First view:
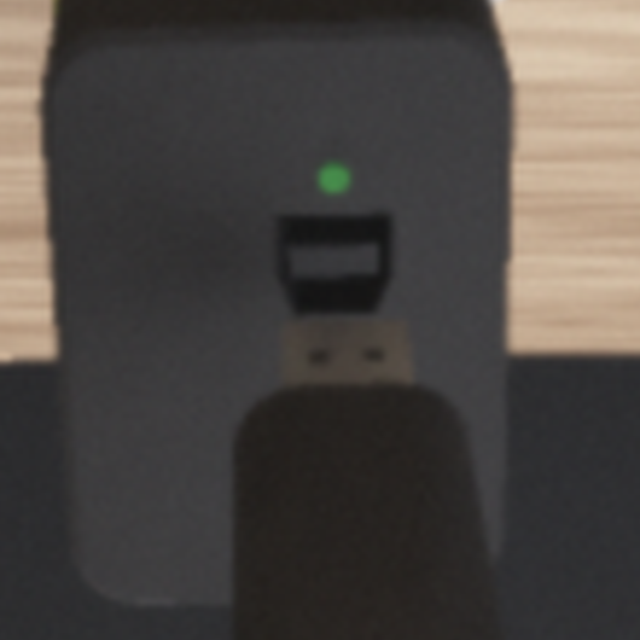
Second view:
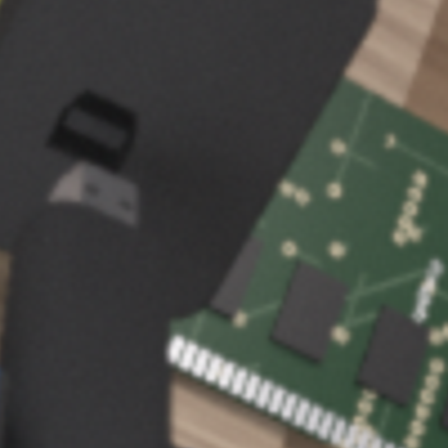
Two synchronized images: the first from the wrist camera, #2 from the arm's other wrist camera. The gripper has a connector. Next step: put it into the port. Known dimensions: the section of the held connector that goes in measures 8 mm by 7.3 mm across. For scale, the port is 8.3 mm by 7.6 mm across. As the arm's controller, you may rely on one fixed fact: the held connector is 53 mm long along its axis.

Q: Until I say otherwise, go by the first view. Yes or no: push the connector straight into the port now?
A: Yes. It's lined up and straight, so push it straight in.
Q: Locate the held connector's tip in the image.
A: [343, 370]
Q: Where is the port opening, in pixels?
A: [334, 265]
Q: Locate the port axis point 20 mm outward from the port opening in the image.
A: [345, 387]
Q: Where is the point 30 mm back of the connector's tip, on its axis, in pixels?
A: [364, 602]
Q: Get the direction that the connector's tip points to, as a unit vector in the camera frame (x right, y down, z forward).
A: [0.00, -0.51, 0.86]
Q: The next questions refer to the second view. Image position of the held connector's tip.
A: [93, 203]
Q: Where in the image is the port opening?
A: [95, 132]
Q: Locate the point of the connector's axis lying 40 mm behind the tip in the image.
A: [83, 416]
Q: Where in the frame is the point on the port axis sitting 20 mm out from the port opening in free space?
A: [92, 214]
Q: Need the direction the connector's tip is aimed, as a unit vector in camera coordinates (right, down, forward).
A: [0.00, -0.54, 0.84]
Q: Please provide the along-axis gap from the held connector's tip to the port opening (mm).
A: 17.5 mm
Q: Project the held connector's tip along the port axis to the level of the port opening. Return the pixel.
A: [96, 132]
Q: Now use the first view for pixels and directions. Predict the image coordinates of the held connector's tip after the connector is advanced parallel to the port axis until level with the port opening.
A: [334, 265]
